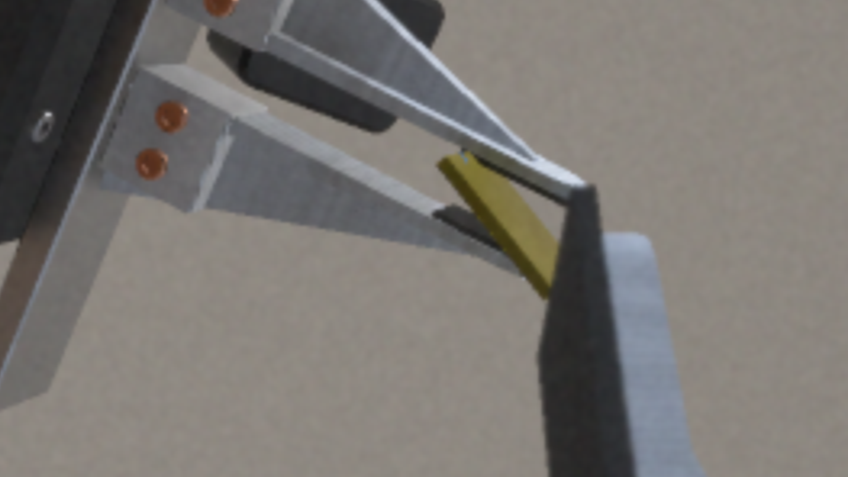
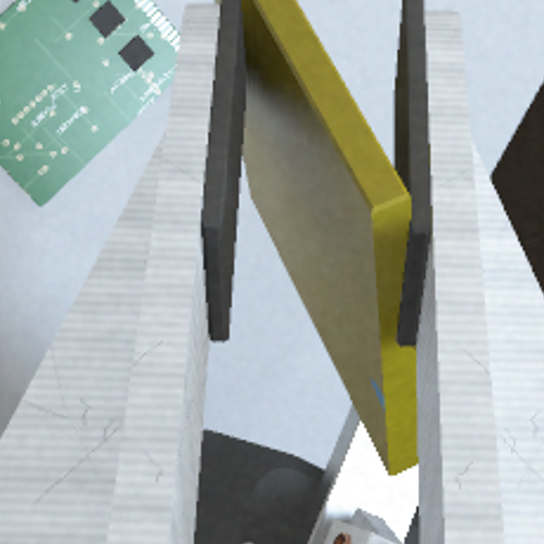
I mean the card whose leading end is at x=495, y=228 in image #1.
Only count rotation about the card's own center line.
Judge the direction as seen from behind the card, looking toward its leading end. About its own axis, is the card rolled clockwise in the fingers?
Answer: no

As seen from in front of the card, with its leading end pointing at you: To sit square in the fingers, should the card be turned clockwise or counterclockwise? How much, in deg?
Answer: counterclockwise, 25°

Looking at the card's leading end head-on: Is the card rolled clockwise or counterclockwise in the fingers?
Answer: clockwise
